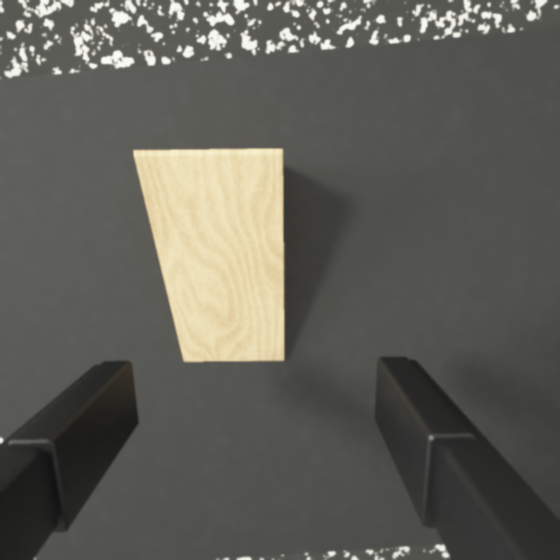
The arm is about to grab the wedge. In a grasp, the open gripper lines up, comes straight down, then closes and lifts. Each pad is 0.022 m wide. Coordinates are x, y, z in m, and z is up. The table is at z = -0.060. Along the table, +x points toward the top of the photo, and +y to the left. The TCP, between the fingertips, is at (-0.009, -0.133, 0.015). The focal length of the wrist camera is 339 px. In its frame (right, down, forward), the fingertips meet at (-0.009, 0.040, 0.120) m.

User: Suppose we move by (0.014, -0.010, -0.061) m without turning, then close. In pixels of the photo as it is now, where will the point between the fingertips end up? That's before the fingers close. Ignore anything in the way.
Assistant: (283, 306)

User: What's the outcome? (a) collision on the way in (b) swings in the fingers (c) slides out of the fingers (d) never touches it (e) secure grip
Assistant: a

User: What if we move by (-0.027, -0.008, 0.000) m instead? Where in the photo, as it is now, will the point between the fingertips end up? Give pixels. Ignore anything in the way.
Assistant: (277, 458)

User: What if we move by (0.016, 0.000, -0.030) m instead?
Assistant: (260, 321)
